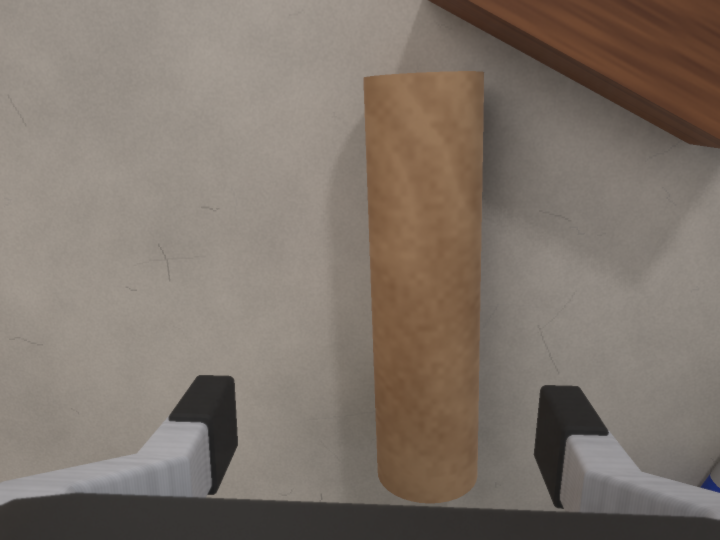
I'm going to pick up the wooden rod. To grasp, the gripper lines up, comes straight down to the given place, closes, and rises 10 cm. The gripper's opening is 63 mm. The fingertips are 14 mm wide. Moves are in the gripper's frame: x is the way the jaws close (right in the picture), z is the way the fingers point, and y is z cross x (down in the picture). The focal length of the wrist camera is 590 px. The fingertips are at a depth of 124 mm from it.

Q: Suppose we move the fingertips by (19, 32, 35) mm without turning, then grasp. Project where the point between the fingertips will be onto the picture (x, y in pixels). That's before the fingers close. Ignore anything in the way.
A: (451, 457)

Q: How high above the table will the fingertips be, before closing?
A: 7 mm

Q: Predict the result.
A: It's held firmly, and lifts cleanly.

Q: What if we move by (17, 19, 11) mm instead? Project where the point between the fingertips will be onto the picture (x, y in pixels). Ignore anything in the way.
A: (457, 468)

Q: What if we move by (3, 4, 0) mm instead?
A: (397, 432)

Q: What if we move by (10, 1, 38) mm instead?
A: (424, 351)

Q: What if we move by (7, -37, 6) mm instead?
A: (423, 239)
